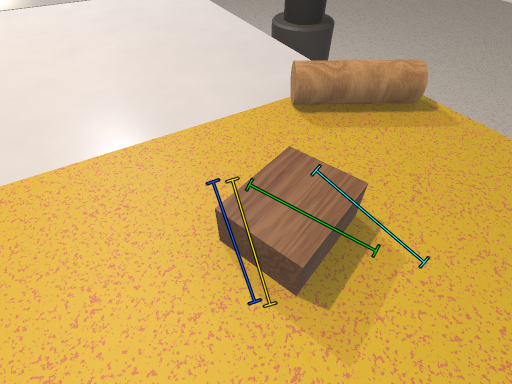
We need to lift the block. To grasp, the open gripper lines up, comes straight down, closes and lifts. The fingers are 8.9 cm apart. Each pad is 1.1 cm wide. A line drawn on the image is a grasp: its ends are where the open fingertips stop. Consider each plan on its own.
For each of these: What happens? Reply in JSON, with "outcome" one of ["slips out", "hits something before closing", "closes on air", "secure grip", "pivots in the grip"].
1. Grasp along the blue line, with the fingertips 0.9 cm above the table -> {"outcome": "slips out"}
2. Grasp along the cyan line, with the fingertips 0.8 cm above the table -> {"outcome": "slips out"}
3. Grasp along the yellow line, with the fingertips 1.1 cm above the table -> {"outcome": "slips out"}
